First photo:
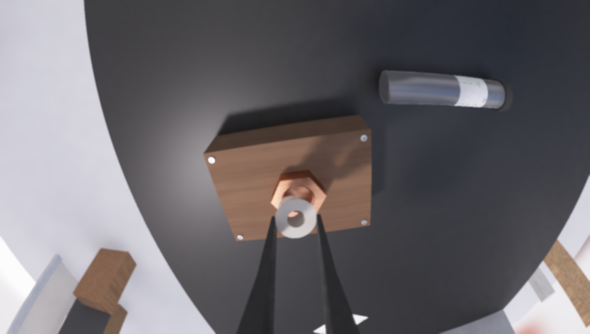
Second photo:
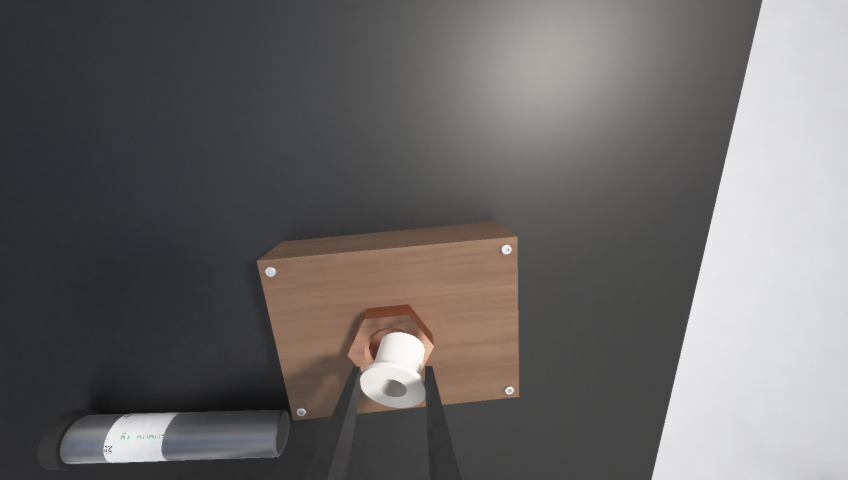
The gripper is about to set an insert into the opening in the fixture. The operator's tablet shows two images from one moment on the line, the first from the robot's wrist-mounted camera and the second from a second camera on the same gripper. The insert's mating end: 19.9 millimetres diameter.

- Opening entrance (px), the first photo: [298, 199]
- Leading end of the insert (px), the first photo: [291, 209]
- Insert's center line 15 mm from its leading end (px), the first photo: [295, 216]
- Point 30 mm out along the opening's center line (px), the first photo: [299, 228]
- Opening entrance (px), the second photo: [390, 350]
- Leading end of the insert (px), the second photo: [402, 347]
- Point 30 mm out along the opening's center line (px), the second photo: [386, 397]
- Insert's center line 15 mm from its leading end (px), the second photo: [395, 377]
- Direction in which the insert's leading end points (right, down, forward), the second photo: [0.15, -0.55, 0.83]
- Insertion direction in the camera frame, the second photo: [-0.05, -0.26, 0.96]
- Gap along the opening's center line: 5 mm
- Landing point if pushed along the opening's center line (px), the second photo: [402, 342]
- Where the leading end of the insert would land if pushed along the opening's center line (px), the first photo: [291, 204]
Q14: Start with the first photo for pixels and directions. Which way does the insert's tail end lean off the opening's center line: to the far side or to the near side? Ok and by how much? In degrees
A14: Near side, 19 degrees
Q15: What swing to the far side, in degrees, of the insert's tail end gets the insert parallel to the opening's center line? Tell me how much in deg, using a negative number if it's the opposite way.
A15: 19
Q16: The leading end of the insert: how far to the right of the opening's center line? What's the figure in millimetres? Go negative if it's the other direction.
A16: -5
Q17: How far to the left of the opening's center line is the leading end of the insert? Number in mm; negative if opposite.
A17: 5
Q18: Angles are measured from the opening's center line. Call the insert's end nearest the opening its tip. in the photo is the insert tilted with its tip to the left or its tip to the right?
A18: left
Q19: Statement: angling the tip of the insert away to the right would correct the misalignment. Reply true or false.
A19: true
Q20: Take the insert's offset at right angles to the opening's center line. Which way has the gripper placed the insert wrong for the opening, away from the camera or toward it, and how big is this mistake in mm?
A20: Away from the camera, 5 mm.
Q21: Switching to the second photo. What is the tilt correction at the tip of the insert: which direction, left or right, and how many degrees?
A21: Left, 10°
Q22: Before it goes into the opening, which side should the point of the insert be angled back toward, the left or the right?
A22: It should be angled back toward the left.
